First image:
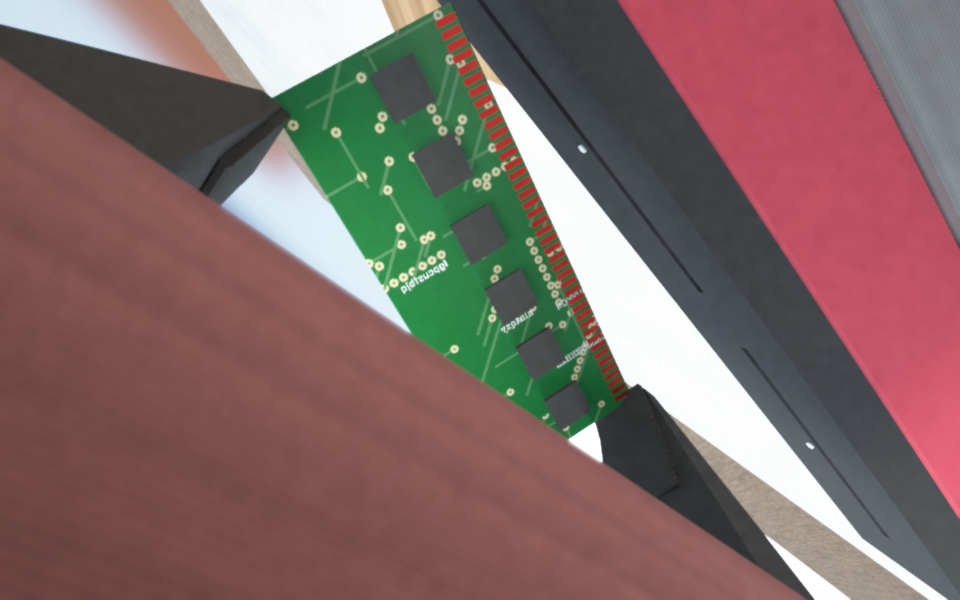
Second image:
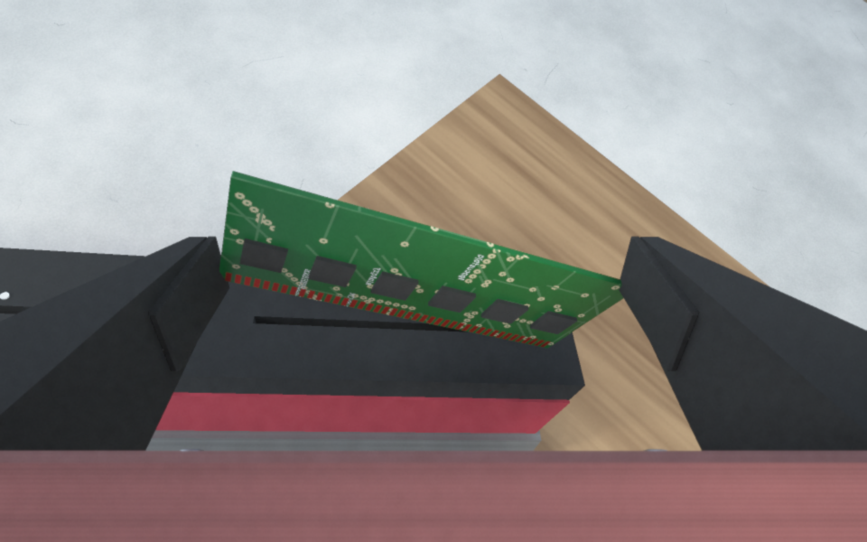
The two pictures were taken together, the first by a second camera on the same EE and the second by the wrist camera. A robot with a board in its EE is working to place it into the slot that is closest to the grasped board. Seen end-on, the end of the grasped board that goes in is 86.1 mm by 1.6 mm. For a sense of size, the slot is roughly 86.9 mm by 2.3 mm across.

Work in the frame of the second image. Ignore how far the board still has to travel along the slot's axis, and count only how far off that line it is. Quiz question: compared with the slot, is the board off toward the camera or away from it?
Toward it
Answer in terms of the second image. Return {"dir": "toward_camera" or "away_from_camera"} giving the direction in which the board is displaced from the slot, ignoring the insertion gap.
{"dir": "toward_camera"}
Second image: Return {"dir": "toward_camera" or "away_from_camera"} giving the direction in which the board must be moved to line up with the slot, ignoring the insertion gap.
{"dir": "away_from_camera"}
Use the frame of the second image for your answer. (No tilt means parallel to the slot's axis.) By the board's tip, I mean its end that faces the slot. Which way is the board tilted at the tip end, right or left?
Left
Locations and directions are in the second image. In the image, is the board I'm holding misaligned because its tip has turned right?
No
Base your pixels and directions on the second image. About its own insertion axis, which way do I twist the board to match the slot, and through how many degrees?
Counterclockwise, through 2 degrees.
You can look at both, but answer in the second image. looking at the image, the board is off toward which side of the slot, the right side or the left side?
the left side
